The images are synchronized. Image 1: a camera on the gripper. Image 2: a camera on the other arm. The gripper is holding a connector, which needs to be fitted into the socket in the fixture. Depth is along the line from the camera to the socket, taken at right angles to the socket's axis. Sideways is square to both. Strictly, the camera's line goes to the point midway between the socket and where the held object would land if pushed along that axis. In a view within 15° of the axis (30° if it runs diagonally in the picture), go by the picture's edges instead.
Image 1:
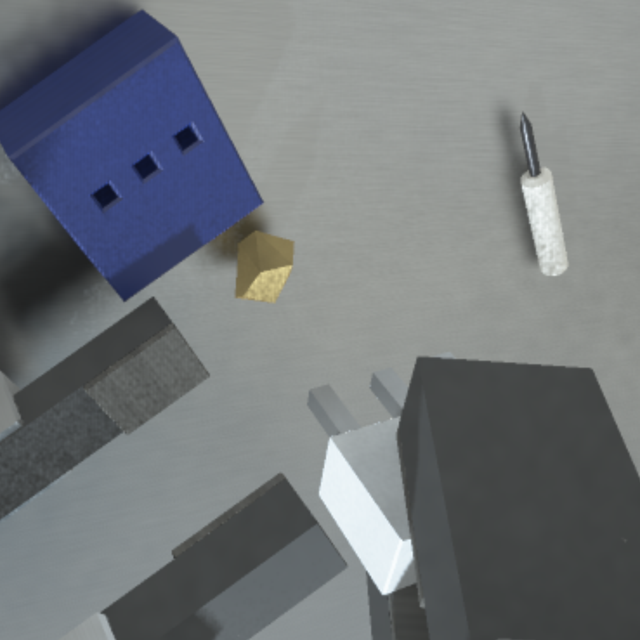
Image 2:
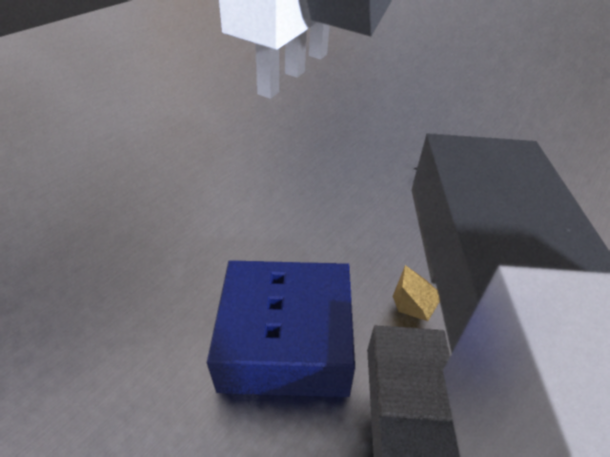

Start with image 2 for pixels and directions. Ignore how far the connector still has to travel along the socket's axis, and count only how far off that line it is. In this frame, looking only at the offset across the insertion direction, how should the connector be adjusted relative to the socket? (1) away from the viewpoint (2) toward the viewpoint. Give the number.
2

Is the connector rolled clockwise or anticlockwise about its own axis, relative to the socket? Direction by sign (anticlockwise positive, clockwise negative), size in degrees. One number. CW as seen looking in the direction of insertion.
-28.1

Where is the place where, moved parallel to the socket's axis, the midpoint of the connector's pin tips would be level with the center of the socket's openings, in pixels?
[297, 286]

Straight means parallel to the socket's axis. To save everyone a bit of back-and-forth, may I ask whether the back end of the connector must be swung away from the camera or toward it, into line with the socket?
Away

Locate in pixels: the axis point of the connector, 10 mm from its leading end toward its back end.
[296, 32]

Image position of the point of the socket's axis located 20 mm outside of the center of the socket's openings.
[273, 268]

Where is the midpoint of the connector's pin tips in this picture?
[294, 72]

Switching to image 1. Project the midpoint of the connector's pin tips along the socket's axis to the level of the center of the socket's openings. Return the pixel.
[189, 173]

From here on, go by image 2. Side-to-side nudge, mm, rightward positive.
-8.7 mm

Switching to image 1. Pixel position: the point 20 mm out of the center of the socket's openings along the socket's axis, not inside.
[177, 203]

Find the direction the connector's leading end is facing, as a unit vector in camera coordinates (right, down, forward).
[-0.39, -0.64, 0.66]

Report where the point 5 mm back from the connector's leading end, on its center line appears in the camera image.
[395, 396]

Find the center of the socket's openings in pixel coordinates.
[147, 167]

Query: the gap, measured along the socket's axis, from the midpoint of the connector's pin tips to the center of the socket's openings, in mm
86.6

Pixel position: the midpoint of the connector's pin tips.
[380, 377]

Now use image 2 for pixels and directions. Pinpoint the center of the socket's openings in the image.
[275, 302]
